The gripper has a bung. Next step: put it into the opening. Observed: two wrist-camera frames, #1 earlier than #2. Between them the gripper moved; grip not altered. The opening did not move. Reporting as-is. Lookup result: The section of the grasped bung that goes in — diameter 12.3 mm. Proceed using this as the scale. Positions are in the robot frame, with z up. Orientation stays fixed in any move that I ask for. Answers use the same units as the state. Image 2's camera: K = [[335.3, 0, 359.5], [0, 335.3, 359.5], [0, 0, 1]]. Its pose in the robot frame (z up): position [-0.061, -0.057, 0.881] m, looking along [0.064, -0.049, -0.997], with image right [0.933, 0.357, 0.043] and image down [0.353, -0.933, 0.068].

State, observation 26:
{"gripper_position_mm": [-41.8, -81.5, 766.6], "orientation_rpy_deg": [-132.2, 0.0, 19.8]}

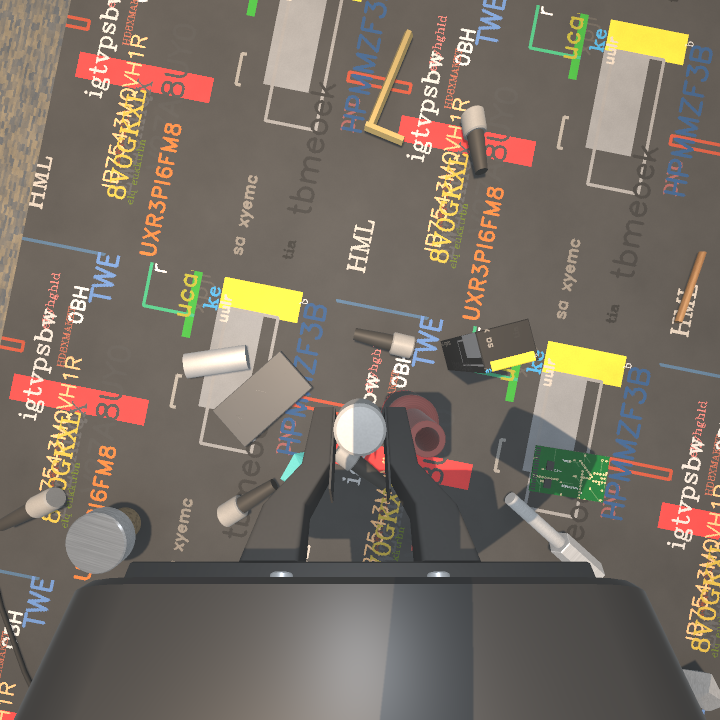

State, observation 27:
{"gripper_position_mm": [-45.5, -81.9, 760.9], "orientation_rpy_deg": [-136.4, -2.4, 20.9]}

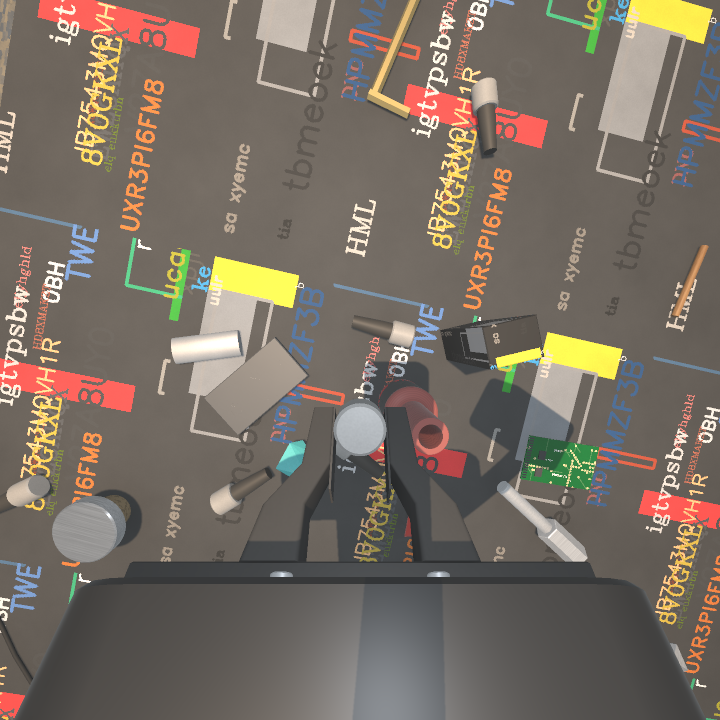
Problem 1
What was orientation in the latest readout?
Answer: [-136.4, -2.4, 20.9]
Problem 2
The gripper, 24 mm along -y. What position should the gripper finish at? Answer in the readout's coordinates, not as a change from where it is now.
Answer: [-45.5, -105.9, 760.9]
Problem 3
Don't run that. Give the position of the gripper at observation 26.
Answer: [-41.8, -81.5, 766.6]
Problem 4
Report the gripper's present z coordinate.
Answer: 760.9 mm
